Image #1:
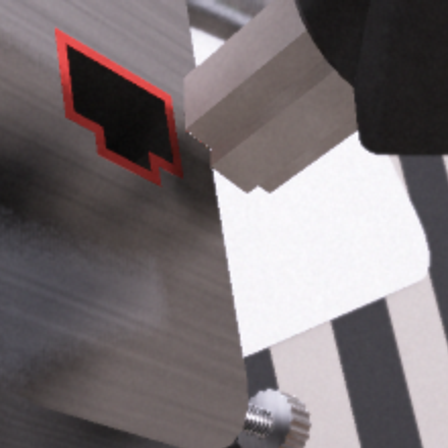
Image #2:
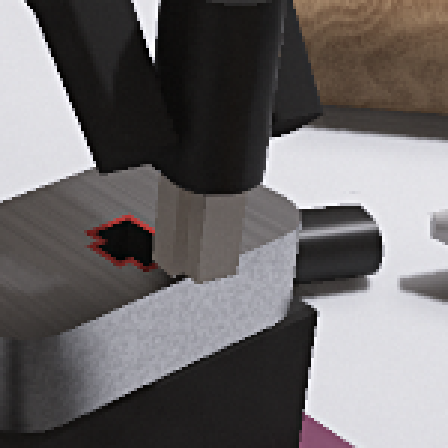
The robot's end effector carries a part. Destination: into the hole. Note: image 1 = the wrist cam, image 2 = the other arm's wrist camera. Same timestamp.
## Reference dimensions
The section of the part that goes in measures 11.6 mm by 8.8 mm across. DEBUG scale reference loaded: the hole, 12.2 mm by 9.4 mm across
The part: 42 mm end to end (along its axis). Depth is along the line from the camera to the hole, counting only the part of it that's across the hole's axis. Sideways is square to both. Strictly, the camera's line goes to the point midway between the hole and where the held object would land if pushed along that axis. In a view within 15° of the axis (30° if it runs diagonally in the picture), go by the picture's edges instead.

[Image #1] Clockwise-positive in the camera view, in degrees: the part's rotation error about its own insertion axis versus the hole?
11°
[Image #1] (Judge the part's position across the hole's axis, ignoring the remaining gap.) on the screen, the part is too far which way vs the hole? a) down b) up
a
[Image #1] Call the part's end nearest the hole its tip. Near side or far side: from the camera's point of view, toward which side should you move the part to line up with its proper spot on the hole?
Near side
